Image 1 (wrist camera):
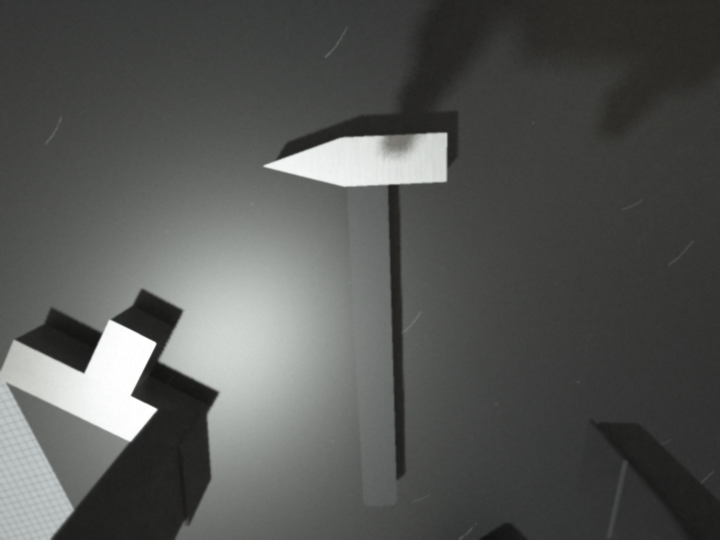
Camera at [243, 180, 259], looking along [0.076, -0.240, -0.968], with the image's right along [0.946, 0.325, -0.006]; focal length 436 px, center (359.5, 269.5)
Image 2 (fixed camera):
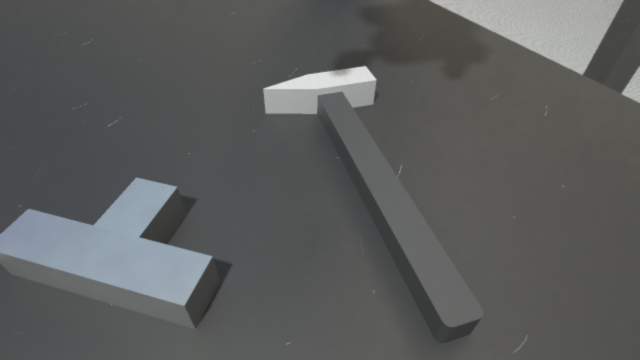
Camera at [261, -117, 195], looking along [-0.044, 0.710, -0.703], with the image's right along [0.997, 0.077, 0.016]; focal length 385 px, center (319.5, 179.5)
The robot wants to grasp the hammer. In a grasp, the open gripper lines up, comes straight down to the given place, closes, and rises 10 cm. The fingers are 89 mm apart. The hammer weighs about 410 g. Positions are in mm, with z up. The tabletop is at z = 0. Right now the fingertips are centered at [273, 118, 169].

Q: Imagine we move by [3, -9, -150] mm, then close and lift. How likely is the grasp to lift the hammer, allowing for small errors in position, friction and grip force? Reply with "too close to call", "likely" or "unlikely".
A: too close to call

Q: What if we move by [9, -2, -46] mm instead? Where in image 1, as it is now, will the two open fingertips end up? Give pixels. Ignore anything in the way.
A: [280, 370] and [539, 378]

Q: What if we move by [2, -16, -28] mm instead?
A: [232, 430] and [520, 438]

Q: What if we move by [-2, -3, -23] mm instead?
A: [227, 401] and [533, 410]

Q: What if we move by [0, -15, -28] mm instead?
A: [228, 426] and [515, 434]

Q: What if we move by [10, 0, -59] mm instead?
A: [289, 349] and [527, 356]

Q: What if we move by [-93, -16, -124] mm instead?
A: [106, 260] and [282, 266]
